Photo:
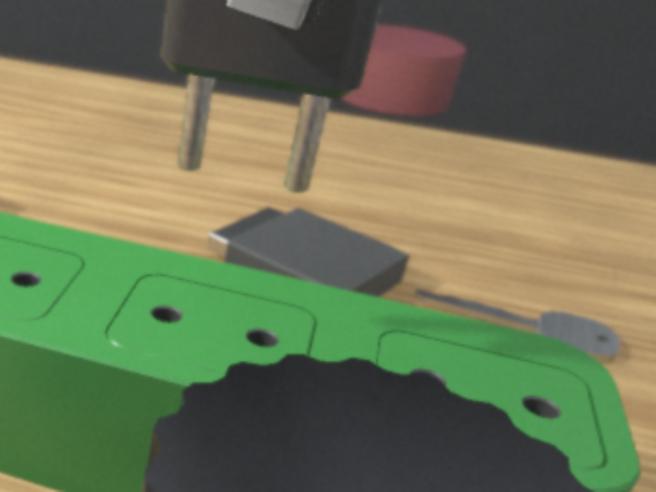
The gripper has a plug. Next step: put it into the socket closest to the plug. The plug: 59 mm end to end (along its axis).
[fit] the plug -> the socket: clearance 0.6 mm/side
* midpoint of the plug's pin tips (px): (241, 178)
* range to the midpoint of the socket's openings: 16.4 cm
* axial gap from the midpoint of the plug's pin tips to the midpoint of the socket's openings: 0.031 m
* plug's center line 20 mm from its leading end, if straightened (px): (262, 63)
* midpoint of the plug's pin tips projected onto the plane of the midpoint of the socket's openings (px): (214, 324)
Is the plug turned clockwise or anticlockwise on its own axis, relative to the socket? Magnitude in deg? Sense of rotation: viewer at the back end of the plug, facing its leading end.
0 degrees
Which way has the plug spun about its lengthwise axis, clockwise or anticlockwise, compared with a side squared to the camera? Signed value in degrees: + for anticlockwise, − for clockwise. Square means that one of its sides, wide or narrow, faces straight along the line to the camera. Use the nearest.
-7
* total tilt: 0 degrees
